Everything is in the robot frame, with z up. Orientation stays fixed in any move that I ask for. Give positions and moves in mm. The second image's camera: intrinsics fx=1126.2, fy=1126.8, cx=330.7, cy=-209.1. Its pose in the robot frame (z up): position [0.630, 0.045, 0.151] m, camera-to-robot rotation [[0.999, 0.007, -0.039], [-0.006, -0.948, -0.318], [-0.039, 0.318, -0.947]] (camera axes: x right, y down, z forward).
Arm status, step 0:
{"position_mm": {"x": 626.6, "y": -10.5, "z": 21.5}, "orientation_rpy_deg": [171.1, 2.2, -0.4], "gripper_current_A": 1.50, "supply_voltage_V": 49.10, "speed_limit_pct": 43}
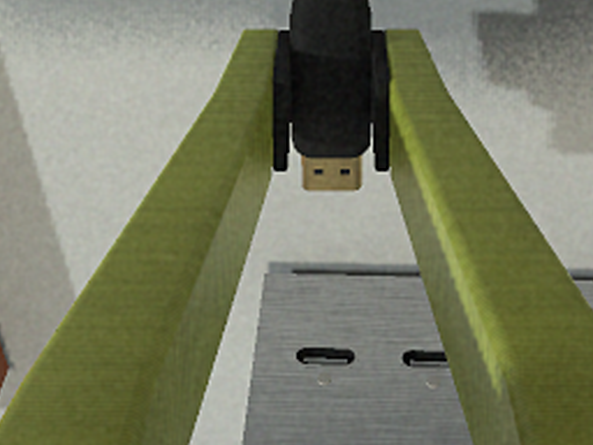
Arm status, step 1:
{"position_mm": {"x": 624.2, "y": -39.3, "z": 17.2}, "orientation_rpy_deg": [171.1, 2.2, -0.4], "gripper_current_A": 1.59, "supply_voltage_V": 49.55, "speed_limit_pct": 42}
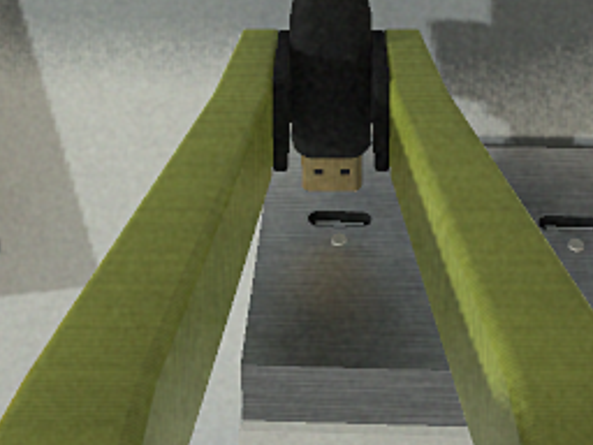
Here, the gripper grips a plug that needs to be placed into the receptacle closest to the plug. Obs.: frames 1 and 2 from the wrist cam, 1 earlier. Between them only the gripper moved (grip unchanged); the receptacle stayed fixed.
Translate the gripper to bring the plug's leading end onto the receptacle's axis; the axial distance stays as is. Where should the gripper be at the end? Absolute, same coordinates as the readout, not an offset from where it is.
{"x": 625.2, "y": -39.3, "z": 17.1}
